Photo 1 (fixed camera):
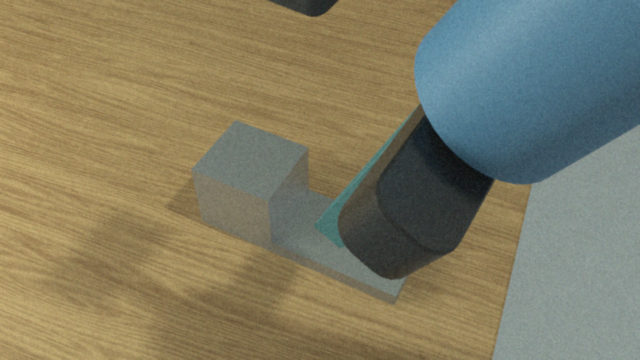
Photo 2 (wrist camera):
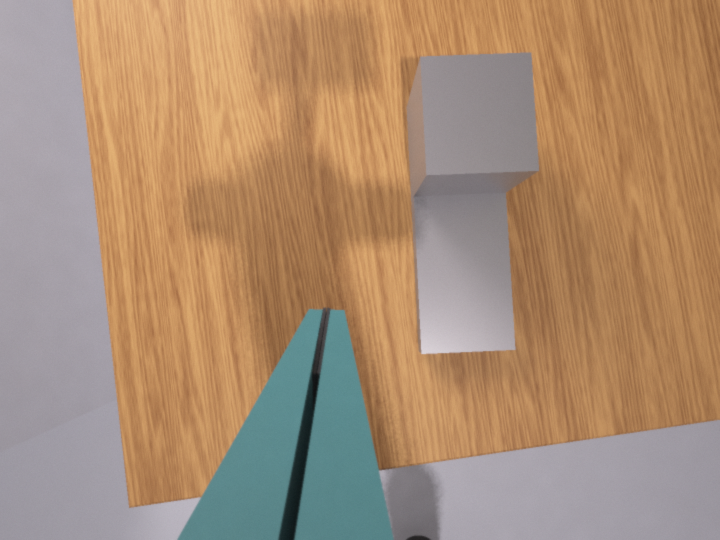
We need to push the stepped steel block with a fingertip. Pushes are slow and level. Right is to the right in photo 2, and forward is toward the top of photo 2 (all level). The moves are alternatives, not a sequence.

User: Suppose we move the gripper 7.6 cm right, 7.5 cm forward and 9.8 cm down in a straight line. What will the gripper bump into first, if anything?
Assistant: The stepped steel block

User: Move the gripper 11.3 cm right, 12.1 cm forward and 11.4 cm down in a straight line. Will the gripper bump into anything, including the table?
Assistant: Yes.

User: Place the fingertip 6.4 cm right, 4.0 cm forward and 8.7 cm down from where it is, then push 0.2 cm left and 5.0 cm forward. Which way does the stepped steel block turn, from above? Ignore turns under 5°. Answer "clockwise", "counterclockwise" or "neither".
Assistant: clockwise

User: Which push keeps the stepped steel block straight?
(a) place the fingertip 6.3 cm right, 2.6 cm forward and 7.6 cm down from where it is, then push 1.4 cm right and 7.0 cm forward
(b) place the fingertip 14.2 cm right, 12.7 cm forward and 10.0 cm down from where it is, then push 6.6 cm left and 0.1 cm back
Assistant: (a)

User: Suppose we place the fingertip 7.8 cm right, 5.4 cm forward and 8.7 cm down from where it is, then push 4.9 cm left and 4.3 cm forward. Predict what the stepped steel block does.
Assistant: It slides, and turns clockwise by about 25° (seen from above).

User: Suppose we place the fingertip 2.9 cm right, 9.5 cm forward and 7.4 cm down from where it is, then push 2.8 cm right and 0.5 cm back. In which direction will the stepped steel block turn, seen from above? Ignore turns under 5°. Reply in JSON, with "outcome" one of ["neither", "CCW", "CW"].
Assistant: {"outcome": "neither"}

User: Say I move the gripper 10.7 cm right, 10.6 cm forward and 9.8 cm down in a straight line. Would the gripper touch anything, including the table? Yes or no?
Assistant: Yes
